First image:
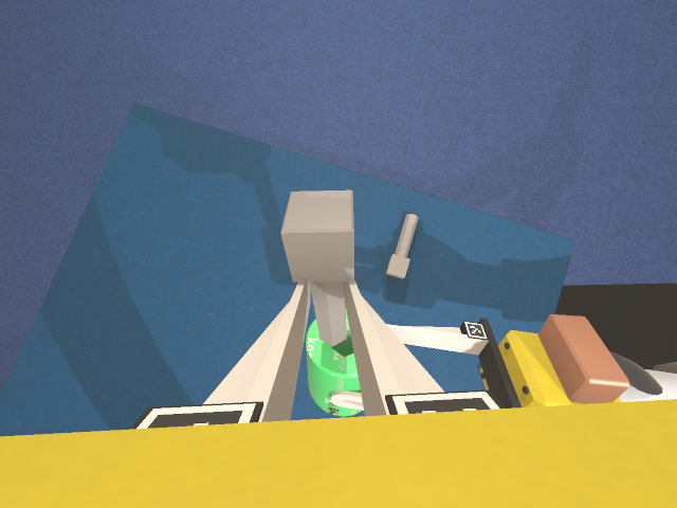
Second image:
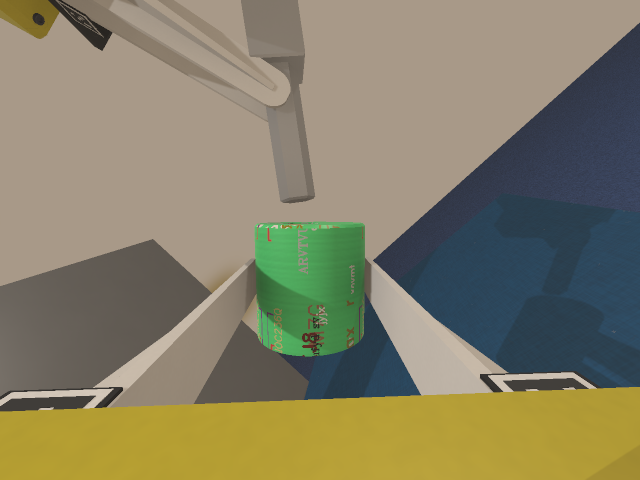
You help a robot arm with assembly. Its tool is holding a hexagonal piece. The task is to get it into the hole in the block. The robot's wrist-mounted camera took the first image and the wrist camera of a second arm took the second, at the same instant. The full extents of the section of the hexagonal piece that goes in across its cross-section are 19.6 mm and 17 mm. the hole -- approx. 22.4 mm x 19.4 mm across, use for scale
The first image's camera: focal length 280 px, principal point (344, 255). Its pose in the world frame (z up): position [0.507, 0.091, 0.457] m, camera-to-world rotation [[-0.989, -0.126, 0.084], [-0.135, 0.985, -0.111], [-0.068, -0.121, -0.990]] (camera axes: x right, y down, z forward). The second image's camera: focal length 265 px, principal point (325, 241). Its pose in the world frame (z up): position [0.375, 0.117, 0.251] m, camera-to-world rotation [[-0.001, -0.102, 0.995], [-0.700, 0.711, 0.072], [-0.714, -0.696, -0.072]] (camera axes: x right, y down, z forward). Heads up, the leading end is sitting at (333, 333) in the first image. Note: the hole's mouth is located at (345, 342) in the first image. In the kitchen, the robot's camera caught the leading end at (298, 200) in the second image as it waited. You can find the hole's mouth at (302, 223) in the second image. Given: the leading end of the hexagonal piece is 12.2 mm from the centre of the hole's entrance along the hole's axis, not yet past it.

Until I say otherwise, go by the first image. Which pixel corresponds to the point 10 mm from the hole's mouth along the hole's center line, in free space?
(346, 333)

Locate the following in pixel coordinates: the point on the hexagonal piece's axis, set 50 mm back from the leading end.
(328, 286)

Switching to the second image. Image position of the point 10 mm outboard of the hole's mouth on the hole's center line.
(302, 204)

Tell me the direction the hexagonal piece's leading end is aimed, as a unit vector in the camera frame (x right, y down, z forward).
[0.14, 0.99, 0.05]

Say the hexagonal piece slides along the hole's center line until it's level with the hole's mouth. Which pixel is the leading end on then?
(298, 222)

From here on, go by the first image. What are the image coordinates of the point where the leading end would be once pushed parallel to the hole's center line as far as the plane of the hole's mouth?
(333, 344)

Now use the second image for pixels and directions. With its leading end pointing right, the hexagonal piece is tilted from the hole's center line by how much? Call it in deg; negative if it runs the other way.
8

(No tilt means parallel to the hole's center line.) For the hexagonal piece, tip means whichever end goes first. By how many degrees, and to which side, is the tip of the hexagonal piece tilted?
8° to the right

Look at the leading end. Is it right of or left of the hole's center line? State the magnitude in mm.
left, 2.1 mm

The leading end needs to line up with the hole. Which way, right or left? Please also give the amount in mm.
right, 2.1 mm

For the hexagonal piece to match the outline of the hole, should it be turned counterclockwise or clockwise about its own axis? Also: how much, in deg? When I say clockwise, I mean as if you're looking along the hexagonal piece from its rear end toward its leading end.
clockwise, 5°

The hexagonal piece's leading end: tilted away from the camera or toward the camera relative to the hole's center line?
toward

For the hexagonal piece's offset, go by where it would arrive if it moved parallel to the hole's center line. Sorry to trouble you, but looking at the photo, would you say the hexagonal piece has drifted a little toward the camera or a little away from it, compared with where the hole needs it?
away

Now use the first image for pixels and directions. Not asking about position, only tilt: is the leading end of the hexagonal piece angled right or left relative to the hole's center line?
right

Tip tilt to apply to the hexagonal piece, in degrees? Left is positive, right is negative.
+4°

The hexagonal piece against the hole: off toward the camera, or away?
toward the camera

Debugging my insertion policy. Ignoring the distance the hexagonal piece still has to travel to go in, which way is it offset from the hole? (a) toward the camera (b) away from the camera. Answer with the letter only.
a
